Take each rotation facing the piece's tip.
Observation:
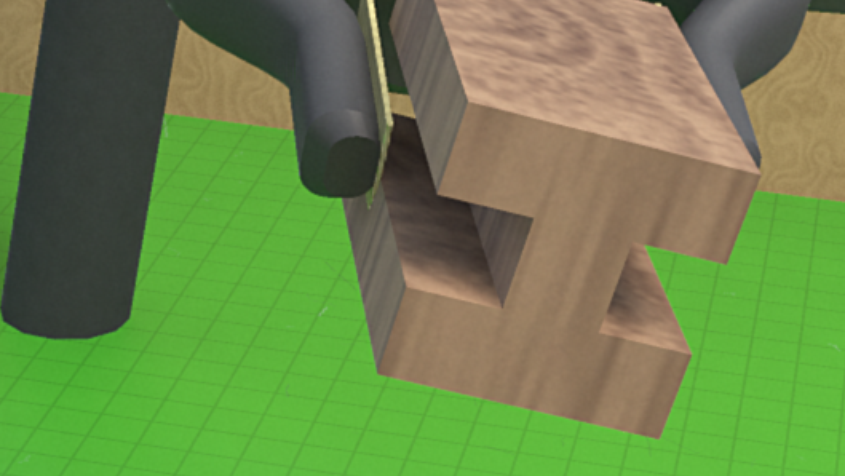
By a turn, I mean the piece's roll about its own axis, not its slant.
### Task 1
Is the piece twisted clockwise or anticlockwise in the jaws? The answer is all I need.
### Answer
clockwise
